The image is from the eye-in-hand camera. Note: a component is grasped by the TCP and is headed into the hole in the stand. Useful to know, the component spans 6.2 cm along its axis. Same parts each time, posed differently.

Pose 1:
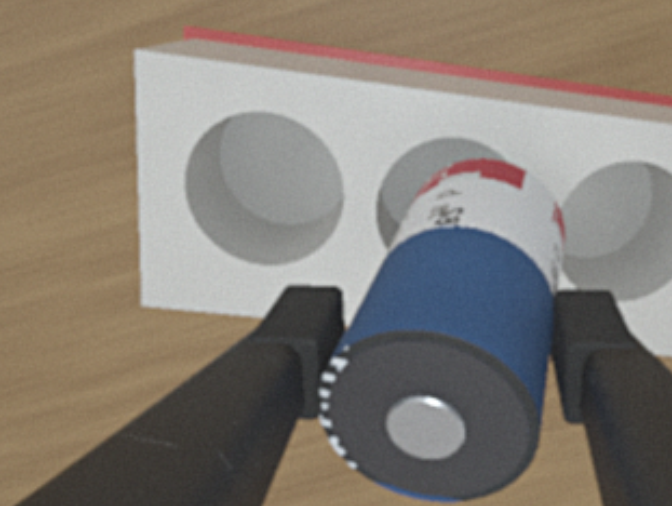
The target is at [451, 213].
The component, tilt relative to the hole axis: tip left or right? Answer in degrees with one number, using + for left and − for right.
-17

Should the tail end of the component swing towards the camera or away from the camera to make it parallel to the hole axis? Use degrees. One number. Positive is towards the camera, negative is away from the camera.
7

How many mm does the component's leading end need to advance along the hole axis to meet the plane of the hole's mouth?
12 mm

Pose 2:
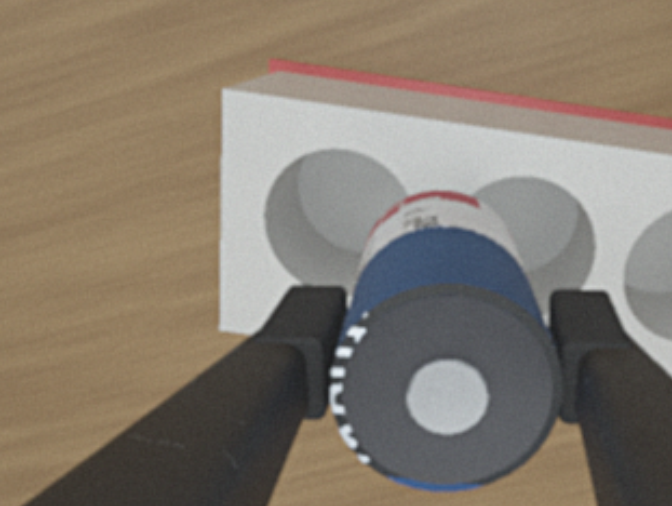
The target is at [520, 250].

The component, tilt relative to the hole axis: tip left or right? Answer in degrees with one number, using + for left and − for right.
4

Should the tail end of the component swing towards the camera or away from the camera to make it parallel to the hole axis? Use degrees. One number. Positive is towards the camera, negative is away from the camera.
-1

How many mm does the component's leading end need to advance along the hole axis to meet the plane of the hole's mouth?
8 mm

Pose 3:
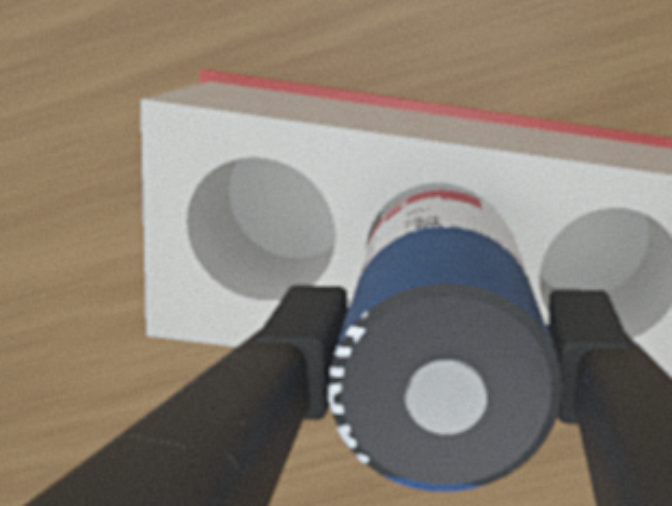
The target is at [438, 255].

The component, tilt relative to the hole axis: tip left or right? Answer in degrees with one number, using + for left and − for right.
2

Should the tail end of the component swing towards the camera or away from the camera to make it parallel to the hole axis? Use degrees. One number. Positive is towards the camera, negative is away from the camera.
-1

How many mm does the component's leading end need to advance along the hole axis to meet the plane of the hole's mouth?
13 mm

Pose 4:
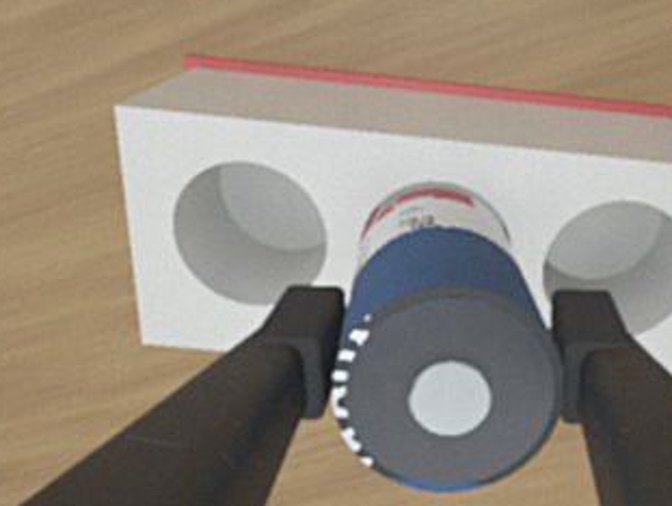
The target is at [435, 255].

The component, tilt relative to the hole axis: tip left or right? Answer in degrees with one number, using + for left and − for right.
4

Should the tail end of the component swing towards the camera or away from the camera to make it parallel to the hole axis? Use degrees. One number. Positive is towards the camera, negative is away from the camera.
-6

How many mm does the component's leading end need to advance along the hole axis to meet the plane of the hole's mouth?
5 mm
